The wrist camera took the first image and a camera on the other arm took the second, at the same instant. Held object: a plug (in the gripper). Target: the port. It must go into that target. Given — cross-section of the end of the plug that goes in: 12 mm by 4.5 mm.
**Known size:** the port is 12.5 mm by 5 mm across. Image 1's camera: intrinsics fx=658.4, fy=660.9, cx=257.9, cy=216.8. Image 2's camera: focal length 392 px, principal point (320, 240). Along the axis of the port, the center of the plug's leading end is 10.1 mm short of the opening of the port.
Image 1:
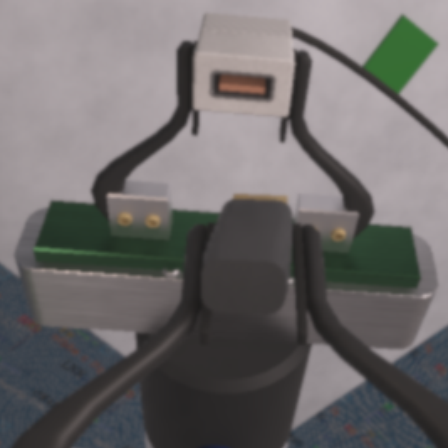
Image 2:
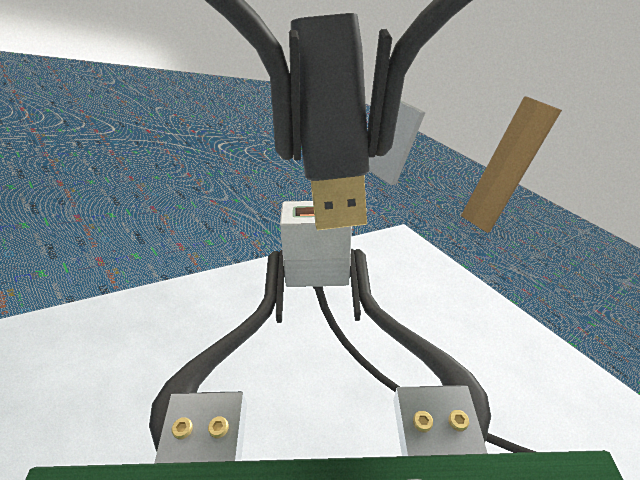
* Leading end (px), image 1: (260, 204)
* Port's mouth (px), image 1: (242, 86)
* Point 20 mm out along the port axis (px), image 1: (238, 131)
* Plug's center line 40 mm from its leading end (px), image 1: (245, 278)
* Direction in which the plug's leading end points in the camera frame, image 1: [0.07, -0.32, 0.95]
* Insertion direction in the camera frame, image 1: [0.01, -0.59, 0.81]
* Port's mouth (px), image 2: (315, 211)
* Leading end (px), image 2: (340, 225)
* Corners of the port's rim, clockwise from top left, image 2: (295, 207), (336, 206), (336, 215), (294, 216)
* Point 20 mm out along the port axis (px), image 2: (314, 148)
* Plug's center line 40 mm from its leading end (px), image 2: (325, 39)
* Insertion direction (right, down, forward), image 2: [0.01, 0.81, 0.58]
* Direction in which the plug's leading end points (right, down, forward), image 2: [0.10, 0.94, 0.32]
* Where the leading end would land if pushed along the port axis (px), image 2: (340, 258)
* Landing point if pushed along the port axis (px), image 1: (261, 179)
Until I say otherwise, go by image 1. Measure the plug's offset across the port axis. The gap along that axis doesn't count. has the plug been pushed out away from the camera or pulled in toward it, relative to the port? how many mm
pushed out away from the camera, 23.1 mm
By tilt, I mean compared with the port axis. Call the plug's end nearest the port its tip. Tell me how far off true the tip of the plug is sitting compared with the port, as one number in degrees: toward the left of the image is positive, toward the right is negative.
-4°
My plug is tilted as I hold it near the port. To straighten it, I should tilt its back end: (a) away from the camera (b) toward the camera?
a
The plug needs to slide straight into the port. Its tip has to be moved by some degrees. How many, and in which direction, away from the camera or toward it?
17 degrees, toward the camera.
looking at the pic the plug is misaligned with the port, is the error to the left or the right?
to the right
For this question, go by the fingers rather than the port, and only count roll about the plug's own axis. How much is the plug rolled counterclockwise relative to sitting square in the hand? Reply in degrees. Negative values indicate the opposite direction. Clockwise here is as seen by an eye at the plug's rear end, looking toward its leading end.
-1
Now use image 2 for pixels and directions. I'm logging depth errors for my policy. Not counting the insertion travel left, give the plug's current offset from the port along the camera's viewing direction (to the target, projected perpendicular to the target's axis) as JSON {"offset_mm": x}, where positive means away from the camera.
{"offset_mm": -22.6}
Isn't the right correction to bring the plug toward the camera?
No
